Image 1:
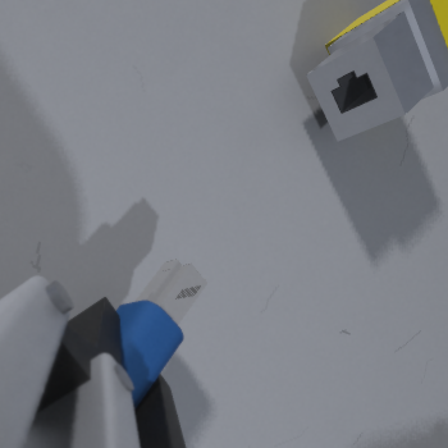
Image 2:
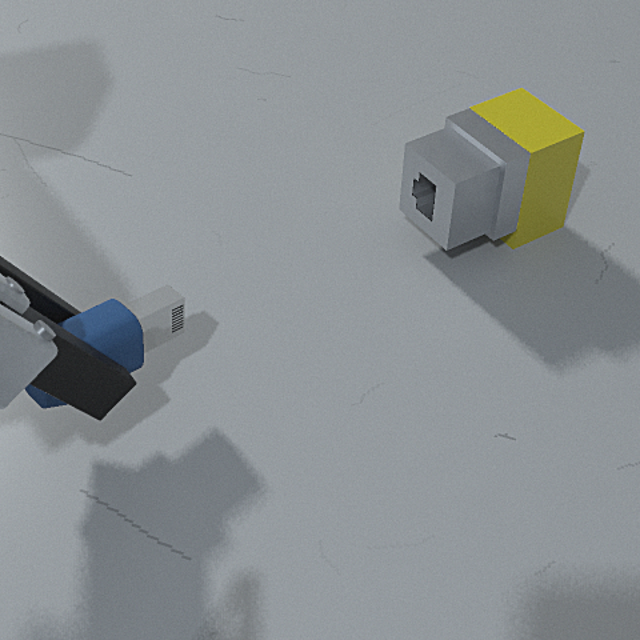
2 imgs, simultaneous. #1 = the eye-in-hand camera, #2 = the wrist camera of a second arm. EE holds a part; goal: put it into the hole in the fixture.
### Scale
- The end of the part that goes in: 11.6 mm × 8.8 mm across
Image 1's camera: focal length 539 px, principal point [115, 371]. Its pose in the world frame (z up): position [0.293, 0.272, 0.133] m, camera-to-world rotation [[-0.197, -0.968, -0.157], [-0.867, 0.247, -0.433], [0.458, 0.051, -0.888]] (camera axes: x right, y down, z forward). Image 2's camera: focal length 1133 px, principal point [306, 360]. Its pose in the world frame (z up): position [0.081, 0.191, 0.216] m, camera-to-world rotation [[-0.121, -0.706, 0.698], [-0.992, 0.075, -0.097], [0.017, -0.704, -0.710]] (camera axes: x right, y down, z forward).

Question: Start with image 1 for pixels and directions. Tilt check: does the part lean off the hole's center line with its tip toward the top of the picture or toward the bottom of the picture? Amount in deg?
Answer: 10 degrees up

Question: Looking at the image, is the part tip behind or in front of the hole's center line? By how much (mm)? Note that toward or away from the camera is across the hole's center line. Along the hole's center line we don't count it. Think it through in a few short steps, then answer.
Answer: Image 1: tip at [184, 276], hole at [353, 94]
Image 2: tip at [176, 308], hole at [426, 197]
Let g be the gap along the axis, d the offset away from image 1's camera, and s the offset downward in image 1
s ≈ 5.7 mm
In image 1 it looks 50.1 mm out along the axis: 0.61 g + 0.79 d - 0.02 s = 50.1
In image 2 it looks 2.1 mm across the axis (down is positive): 0.88 d + 0.47 s = 2.1
Solving: g = 83.2 mm, d = -0.7 mm
Final answer: 0.7 mm in front
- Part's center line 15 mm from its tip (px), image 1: [151, 321]
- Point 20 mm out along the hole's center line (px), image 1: [314, 128]
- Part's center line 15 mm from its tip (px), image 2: [127, 332]
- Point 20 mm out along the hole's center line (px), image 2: [368, 220]
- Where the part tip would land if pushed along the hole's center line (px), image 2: [438, 200]
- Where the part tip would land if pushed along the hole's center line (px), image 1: [367, 107]

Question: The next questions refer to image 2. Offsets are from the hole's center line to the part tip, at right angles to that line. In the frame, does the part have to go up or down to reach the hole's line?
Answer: It has to go up in the frame.
